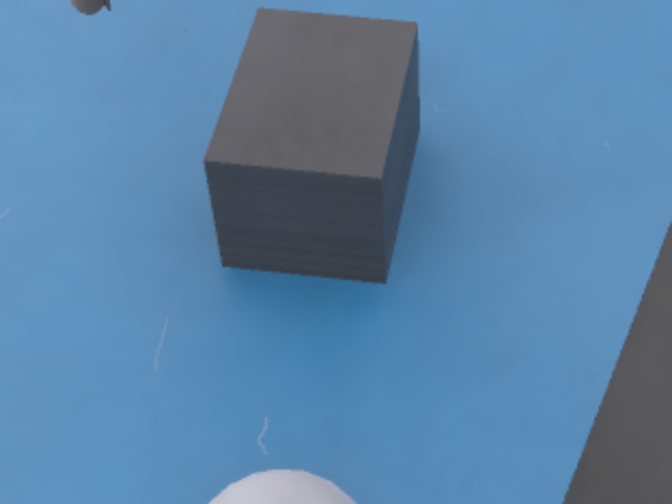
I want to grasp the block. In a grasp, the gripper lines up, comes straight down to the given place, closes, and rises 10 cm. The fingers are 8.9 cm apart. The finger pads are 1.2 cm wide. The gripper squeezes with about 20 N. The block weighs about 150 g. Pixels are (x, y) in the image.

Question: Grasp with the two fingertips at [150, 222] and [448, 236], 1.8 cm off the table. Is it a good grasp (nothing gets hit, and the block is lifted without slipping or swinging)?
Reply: Yes
